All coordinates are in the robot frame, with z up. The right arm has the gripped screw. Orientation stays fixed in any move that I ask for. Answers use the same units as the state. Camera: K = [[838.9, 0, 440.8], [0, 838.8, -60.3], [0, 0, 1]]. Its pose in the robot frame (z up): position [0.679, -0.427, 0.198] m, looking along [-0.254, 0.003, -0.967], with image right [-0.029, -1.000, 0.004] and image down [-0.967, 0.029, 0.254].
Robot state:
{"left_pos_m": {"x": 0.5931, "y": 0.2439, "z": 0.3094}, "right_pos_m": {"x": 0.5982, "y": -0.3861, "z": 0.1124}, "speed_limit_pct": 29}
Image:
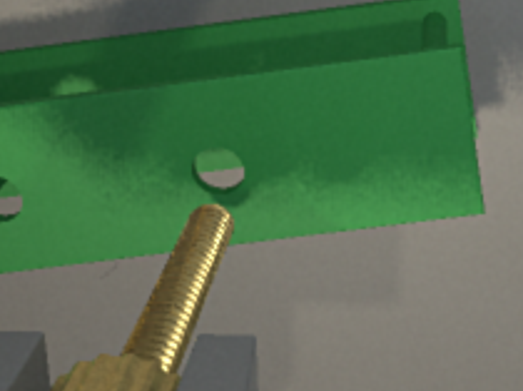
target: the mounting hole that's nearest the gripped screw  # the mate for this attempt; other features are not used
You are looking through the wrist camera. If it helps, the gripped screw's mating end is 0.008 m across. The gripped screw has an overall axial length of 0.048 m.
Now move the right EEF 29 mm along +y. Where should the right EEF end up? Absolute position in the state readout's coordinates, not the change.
{"x": 0.5982, "y": -0.3571, "z": 0.1124}
